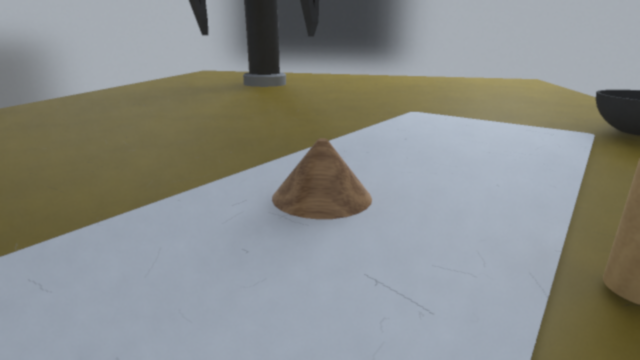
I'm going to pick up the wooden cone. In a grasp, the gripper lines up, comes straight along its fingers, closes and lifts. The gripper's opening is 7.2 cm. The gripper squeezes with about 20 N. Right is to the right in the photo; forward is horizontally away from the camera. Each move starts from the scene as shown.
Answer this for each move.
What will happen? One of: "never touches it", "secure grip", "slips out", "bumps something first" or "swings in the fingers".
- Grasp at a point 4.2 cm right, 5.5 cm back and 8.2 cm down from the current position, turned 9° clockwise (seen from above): slips out
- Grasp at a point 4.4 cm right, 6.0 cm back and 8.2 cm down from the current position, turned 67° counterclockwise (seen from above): slips out
